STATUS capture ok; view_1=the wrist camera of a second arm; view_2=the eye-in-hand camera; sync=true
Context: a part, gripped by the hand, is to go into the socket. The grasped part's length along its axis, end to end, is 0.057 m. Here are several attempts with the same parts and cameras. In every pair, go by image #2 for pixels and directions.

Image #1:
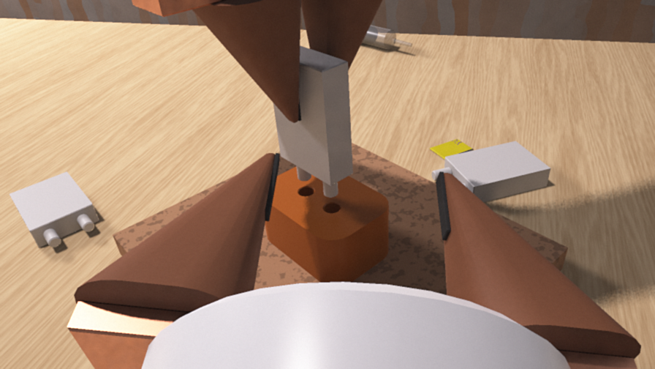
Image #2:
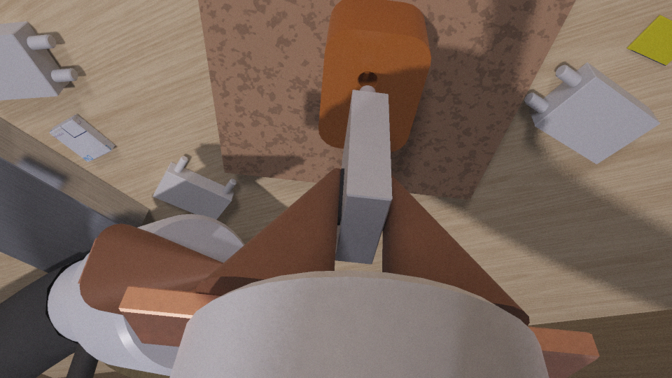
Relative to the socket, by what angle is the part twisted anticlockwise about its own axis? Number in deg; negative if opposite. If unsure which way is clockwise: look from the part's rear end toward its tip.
0

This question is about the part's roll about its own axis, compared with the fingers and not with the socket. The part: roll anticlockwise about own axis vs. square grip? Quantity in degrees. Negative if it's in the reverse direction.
0

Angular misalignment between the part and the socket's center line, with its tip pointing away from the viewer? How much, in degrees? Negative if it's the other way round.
0

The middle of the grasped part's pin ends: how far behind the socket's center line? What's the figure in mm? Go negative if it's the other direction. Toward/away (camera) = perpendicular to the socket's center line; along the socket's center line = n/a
0.0

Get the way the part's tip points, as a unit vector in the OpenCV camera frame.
[0.06, -0.74, 0.67]

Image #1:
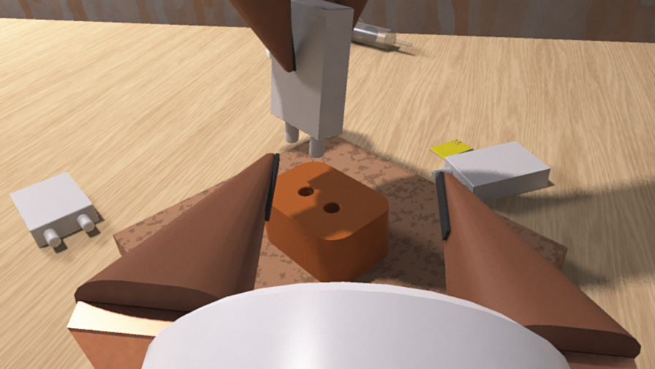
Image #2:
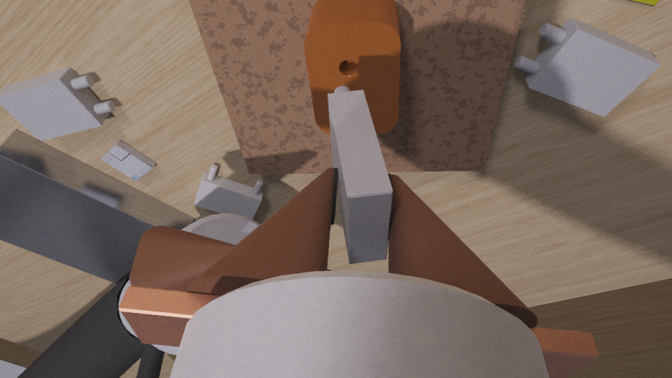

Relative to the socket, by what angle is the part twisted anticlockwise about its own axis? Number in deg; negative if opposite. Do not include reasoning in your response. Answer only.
-3

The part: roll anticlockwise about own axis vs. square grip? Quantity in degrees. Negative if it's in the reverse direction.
+8

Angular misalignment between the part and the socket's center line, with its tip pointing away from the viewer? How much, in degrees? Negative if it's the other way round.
+1

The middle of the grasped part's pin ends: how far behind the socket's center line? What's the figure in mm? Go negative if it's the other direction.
-5.1

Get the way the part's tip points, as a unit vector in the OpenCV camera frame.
[-0.12, -0.73, 0.67]

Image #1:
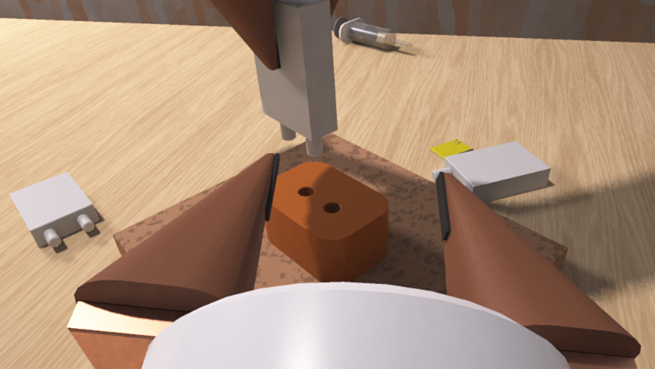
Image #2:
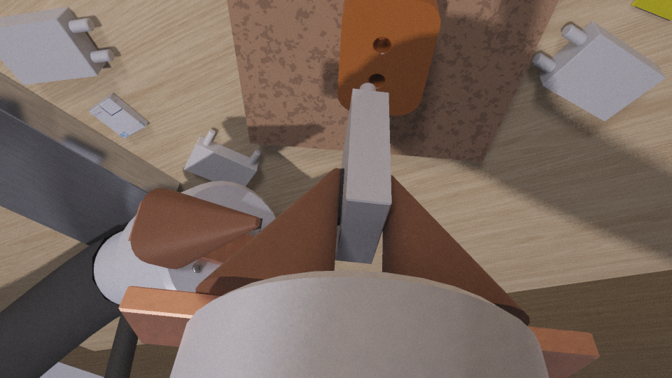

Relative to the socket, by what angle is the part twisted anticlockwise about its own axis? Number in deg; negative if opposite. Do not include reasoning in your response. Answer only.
-3

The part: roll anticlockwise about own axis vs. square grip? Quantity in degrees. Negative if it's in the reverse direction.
0

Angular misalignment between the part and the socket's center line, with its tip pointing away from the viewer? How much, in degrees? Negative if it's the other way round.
0

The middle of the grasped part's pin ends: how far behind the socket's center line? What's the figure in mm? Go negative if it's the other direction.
-0.8

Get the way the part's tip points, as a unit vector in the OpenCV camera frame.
[0.06, -0.77, 0.63]

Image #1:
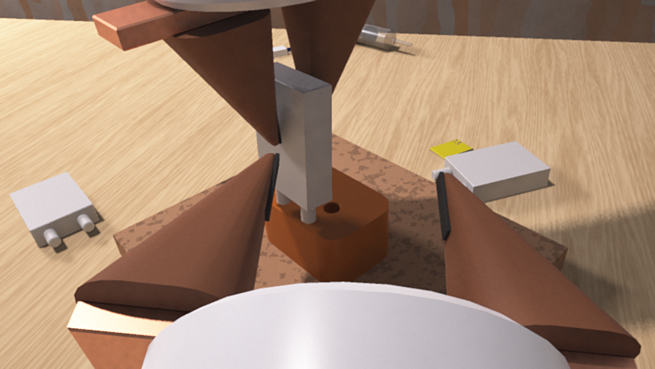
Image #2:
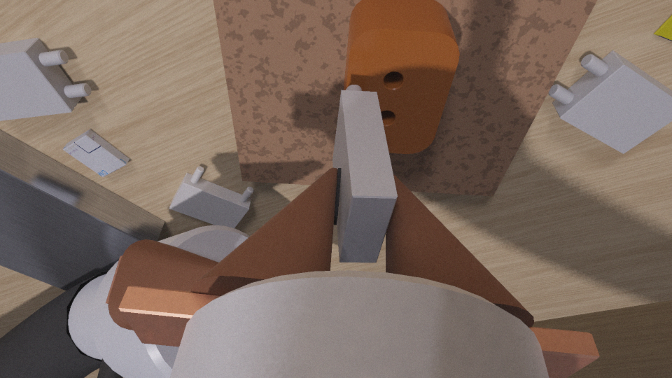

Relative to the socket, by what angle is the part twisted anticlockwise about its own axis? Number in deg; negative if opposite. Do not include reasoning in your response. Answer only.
-2

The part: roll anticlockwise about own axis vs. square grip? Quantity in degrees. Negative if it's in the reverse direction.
0

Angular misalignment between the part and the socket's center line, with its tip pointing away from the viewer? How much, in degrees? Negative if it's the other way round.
-1

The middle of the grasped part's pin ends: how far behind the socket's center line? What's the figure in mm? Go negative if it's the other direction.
+0.6

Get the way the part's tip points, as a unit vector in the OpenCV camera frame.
[-0.05, -0.75, 0.66]

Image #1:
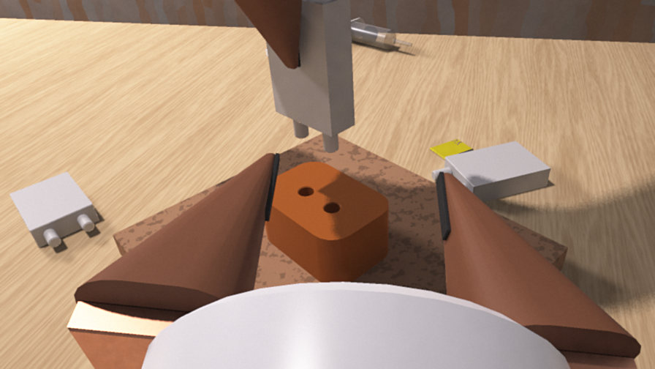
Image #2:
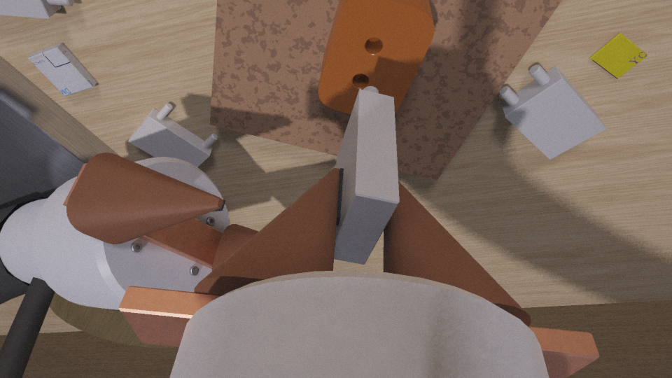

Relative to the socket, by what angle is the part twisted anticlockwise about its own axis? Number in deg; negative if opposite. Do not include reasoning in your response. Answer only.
+2

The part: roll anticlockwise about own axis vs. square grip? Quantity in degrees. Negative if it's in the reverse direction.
-8

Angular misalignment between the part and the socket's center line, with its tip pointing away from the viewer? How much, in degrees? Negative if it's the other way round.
0

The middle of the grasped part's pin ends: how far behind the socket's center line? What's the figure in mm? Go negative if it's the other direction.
+1.9

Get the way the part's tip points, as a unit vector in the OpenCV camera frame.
[0.06, -0.74, 0.67]

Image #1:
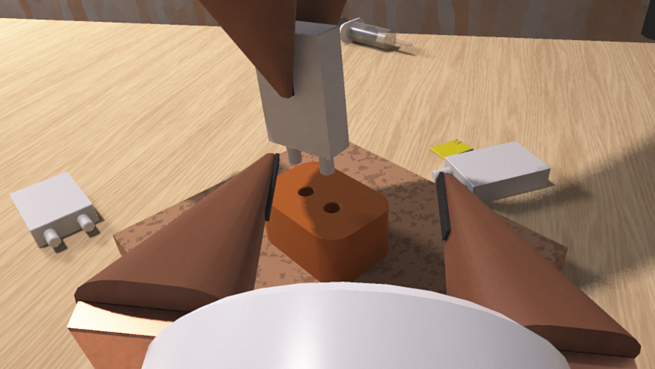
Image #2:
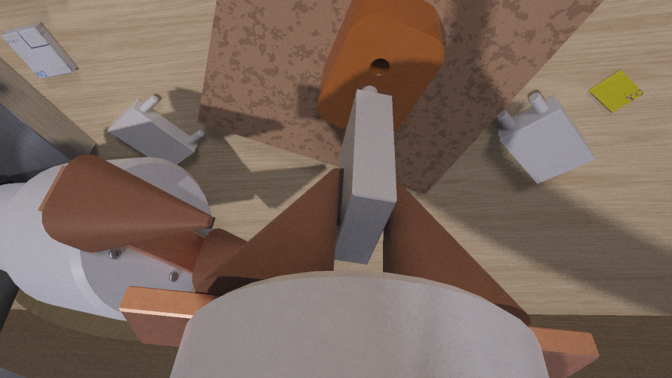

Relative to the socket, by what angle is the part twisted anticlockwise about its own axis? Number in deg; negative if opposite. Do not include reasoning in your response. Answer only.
+11

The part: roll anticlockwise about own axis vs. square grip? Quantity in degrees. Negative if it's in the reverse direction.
-5

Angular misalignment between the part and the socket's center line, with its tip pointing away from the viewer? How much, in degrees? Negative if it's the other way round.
+2

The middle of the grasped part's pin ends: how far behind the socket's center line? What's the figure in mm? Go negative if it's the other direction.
-0.8

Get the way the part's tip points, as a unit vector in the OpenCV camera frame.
[0.06, -0.74, 0.67]
